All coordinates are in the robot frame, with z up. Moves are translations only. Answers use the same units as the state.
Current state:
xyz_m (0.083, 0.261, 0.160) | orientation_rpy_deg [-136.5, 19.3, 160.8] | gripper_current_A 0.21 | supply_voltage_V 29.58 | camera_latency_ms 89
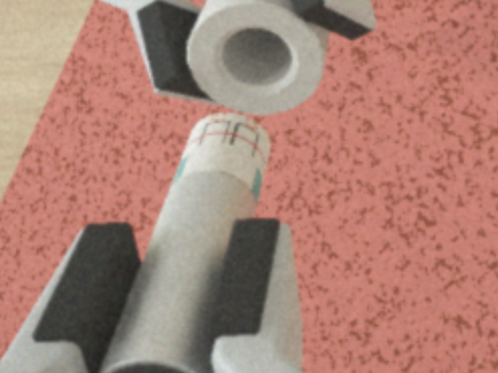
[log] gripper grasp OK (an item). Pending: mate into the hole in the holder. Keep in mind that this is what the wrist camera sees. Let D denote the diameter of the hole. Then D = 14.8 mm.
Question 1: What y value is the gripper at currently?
0.261 m
